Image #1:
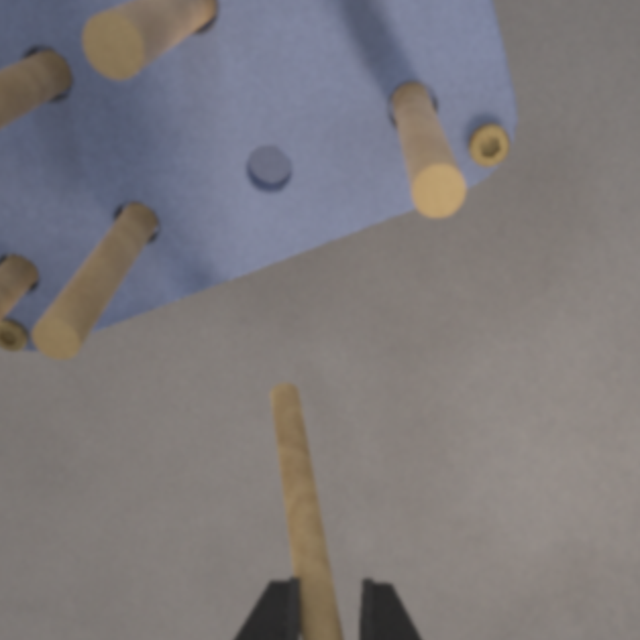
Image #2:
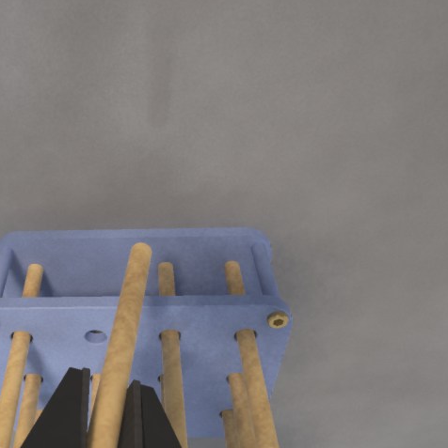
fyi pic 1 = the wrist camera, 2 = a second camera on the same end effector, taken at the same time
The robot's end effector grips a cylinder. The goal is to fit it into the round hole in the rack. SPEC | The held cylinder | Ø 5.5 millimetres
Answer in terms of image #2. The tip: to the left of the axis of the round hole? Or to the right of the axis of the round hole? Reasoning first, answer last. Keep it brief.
Tip at (141, 251), round hole at (95, 337)
Gap along the axis ≈ 1.7 mm
Pushed straight in, it lands at (141, 247)
Its miss has a component of 42.3 px to the right
Scale that way ≈ 3.42 px/mm
Offset = 42.3 / 3.42 = 12.4 mm
Answer: right
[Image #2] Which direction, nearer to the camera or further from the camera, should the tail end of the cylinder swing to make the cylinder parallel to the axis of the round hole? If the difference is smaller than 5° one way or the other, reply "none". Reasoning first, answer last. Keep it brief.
If it were straight, the cylinder would be seen about 42° from end-on
It's seen about 35° from end-on
Its tail end leans 42 - 35 = 7° nearer to the camera, so its tip points further from the camera
Answer: further
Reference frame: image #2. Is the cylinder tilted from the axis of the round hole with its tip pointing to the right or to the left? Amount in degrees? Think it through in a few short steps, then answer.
Tip at (141, 251)
50 mm back along its center line: (109, 403)
If it were straight, that would be at (144, 427)
The difference has a component of 35.8 px to the left
At about 5.33 px/mm, that's 35.8 / 5.33 = 6.7 mm
Its tail end leans asin(6.7 / 50) = 8° that way, so its tip points to the right
Answer: right, 8°
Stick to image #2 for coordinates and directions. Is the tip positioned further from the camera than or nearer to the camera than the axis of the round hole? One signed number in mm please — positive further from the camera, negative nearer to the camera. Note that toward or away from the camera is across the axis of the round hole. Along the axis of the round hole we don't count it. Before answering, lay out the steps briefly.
Image #2: tip at (141, 251), round hole at (95, 337)
Image #1: tip at (284, 394), round hole at (268, 169)
Let g be the gap along the axis, d the offset away from image #2's camera, and s the offset to the right in image #2
s ≈ 12.4 mm
In image #2 it looks -23.2 mm out along the axis: 0.79 g + 0.61 d - 0.03 s = -23.2
In image #1 it looks 36.9 mm out along the axis: 0.3 g - 0.73 d + 0.62 s = 36.9
Solving: g = 1.5 mm, d = -39.4 mm
Answer: -39.4
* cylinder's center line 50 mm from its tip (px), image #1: (320, 622)
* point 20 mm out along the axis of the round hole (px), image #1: (253, 214)
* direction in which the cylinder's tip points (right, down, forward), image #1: [-0.17, -0.66, 0.73]
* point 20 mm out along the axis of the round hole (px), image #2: (91, 392)
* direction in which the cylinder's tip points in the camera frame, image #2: [0.15, -0.57, 0.81]
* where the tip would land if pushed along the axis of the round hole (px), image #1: (285, 389)
